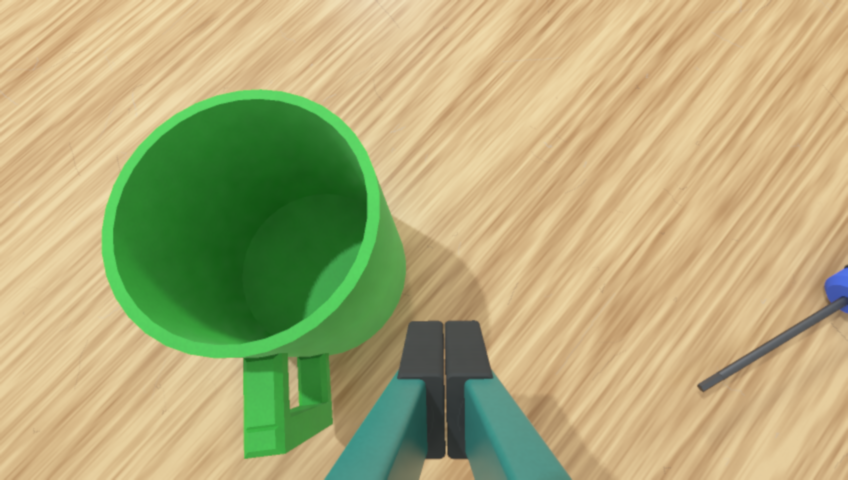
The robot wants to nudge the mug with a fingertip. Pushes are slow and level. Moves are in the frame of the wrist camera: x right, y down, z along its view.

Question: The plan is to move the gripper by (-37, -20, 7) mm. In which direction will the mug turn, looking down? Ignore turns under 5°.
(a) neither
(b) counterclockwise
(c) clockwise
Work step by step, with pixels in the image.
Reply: The push goes from (444, 353) to (323, 280).
In the image, it goes mostly left.
The center of mass is at (297, 266). Projected to the push's height, it's at (255, 240).
The push's line passes through the center of mass.
Pushing left, through the center of mass, slides it with almost no turn.
Answer: a
